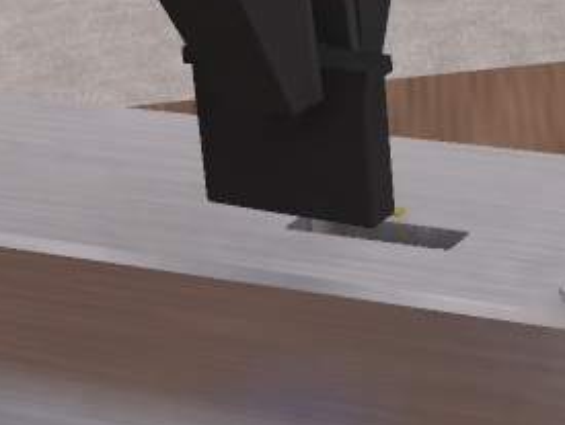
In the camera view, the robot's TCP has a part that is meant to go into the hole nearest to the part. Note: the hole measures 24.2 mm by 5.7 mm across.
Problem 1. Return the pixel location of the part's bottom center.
(300, 207)
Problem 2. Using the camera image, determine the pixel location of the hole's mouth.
(376, 230)
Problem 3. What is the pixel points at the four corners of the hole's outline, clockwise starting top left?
(283, 228), (307, 211), (471, 232), (448, 250)
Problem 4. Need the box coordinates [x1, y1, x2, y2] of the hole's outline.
[283, 211, 471, 250]
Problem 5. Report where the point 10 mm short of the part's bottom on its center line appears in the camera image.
(292, 131)
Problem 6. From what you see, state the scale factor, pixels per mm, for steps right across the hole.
8.0
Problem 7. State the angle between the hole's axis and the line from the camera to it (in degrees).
67°
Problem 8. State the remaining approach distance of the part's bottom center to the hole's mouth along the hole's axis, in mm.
6 mm
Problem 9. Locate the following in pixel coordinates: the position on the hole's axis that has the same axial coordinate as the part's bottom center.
(370, 183)
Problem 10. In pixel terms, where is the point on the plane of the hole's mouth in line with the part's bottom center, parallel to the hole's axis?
(306, 254)
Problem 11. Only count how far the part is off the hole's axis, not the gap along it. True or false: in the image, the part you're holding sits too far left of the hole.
True
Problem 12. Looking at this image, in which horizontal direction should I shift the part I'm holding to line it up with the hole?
To the right.
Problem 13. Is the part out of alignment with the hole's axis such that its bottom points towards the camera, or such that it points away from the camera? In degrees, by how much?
away, 1°
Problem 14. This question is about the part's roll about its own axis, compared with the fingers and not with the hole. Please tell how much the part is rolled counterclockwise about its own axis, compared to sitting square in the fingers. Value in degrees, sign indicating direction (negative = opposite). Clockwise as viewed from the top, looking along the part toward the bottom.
0
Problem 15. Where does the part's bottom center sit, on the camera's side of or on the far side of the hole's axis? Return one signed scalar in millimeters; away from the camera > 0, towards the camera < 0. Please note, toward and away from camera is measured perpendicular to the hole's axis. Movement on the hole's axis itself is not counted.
-5
